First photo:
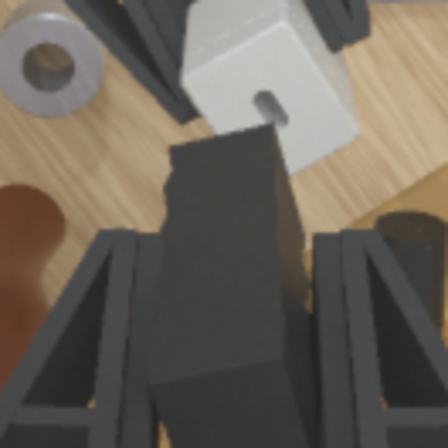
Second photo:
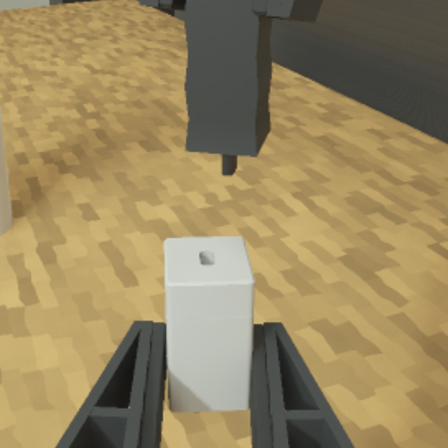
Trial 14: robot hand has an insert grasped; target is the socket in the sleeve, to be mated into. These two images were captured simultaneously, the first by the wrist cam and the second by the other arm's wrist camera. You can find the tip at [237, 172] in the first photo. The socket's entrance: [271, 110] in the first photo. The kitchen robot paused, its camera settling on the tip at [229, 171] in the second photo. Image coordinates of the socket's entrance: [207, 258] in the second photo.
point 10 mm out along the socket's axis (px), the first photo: [272, 148]
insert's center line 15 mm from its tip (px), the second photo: [230, 69]
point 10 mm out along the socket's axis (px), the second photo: [207, 197]
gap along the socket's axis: 14.7 mm
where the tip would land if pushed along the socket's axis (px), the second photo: [228, 261]
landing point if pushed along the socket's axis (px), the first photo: [238, 114]

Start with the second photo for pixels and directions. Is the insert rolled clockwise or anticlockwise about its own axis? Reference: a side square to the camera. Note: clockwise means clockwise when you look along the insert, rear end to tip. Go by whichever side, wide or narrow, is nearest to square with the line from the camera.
clockwise

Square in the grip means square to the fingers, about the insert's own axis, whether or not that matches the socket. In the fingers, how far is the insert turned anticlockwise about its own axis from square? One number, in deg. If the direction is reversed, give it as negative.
14

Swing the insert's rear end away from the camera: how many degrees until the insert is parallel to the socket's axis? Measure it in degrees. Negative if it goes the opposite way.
0

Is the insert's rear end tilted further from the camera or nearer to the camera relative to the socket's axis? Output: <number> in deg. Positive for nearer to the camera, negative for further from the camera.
0

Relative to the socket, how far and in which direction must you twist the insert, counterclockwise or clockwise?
Twist it 17° counterclockwise.

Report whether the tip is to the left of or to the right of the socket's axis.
right

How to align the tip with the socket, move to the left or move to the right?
left
